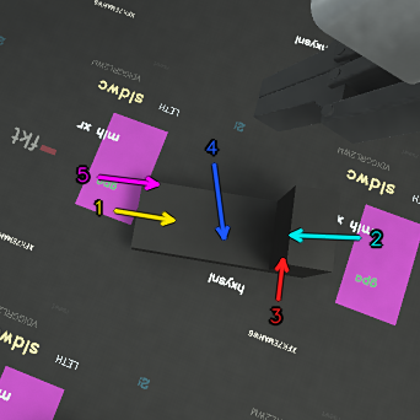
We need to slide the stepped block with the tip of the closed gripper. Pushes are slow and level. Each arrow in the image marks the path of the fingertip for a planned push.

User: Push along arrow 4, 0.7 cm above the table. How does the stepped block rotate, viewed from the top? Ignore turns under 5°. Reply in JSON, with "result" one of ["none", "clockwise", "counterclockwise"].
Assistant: {"result": "counterclockwise"}
